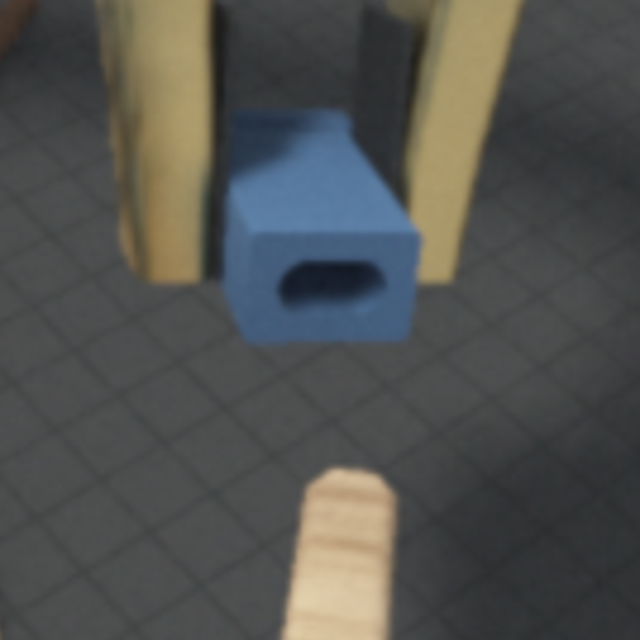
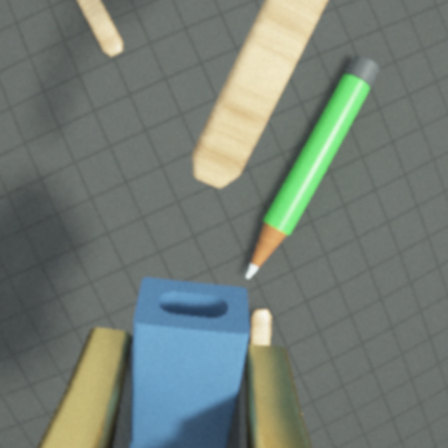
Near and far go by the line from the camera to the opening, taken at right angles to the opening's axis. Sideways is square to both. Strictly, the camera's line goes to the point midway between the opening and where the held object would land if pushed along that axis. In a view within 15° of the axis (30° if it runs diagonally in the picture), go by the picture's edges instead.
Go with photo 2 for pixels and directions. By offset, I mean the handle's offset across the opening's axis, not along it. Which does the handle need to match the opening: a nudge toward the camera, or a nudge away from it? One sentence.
It needs a nudge toward the camera.

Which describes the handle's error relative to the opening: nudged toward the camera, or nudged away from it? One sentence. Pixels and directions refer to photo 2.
It's nudged away from the camera.

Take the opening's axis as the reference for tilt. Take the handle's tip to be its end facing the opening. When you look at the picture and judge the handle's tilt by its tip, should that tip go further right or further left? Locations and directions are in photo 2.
The tip should go further right.

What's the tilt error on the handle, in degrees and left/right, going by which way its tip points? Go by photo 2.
18° left

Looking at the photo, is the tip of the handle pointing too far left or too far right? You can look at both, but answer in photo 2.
It's pointing too far left.

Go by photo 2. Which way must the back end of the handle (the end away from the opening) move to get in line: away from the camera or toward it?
Toward it

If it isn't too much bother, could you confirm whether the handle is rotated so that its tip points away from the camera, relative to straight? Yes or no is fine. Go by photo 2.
No

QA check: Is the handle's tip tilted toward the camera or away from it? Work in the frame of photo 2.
The tip is tilted 2° toward the camera.
